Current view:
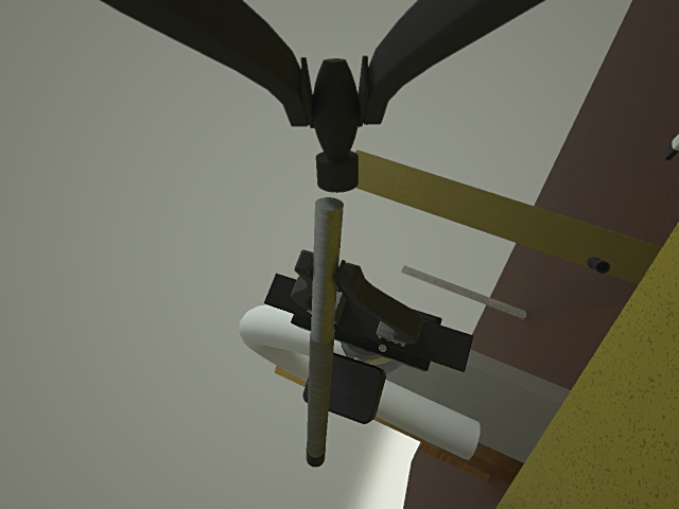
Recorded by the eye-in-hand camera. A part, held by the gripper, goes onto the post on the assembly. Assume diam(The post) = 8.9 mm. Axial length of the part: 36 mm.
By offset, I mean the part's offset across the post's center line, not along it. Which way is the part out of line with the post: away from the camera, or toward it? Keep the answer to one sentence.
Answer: It is out of line away from the camera.
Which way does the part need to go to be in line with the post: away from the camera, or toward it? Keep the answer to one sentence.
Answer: It needs to go toward the camera.
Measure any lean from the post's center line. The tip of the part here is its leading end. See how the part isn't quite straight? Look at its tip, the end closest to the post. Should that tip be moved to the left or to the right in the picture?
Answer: Left
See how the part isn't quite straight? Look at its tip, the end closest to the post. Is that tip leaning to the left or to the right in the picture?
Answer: Right
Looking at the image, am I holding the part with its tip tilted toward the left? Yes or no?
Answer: No
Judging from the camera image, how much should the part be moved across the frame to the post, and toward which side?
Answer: 2.3 mm toward the left
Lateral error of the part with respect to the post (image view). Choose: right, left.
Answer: Right
